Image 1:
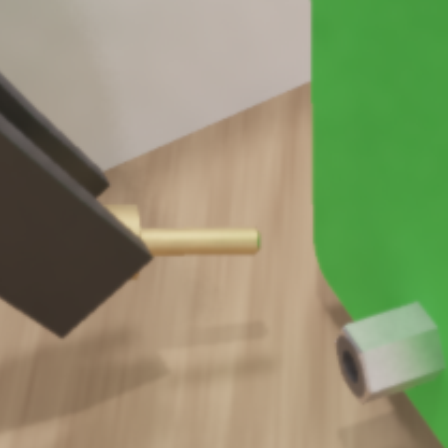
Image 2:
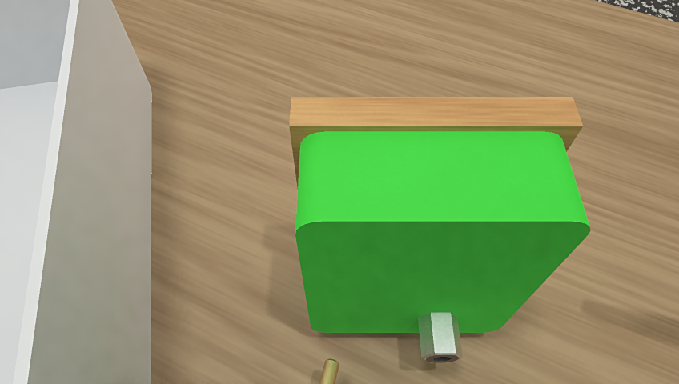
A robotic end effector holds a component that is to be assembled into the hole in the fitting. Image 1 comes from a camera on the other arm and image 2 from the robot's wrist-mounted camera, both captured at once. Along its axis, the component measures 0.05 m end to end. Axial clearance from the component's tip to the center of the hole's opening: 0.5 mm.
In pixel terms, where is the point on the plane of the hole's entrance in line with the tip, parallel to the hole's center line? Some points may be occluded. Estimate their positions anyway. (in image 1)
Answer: [262, 239]
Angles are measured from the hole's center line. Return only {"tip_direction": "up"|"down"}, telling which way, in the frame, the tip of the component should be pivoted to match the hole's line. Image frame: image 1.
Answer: {"tip_direction": "up"}
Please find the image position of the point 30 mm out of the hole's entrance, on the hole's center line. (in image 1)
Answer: [138, 437]
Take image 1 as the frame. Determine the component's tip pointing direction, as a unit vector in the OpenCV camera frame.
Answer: [0.98, -0.03, 0.18]
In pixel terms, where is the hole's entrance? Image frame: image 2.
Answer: [442, 358]
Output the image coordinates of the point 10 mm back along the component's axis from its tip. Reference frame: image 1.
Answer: [191, 241]
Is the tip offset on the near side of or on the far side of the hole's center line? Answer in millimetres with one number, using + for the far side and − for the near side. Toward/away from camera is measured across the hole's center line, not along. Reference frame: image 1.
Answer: 21.4
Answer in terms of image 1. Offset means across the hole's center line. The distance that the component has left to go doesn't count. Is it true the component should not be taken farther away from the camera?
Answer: Yes
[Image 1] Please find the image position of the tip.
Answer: [258, 240]
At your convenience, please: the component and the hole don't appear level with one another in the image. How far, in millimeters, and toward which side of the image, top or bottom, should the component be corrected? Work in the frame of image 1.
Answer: Toward the bottom, 20.3 mm
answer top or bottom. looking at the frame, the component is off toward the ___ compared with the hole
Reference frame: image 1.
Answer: top
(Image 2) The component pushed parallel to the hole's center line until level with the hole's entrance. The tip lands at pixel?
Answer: [332, 359]
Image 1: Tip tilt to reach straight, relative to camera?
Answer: 4° away from the camera.
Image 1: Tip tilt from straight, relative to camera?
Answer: 4° toward the camera.
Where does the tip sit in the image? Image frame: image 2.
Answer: [332, 361]
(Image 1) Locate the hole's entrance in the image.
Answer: [350, 366]
